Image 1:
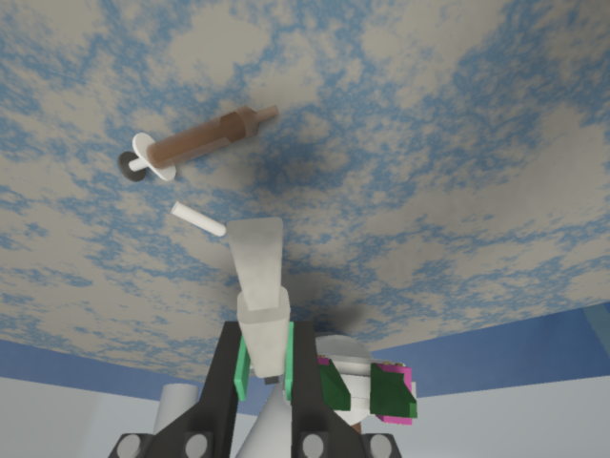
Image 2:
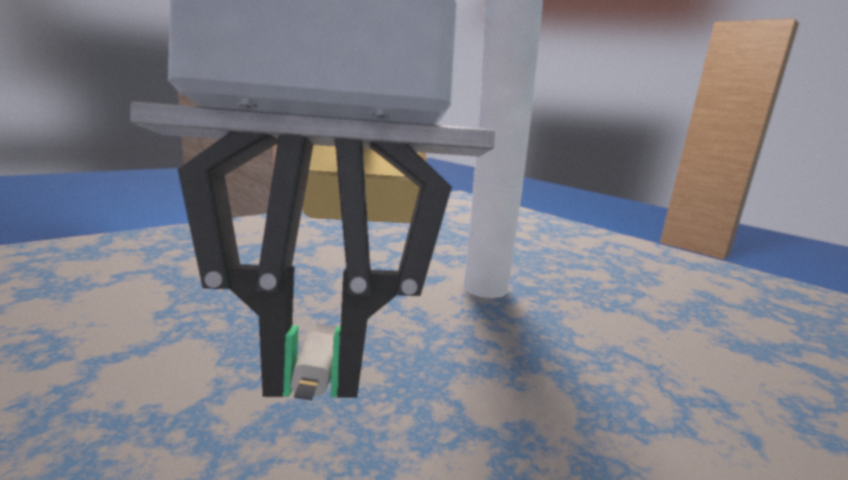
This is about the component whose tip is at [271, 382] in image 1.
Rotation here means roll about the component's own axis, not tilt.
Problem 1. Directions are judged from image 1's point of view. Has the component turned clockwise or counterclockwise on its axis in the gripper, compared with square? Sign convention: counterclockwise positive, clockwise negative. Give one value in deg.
9
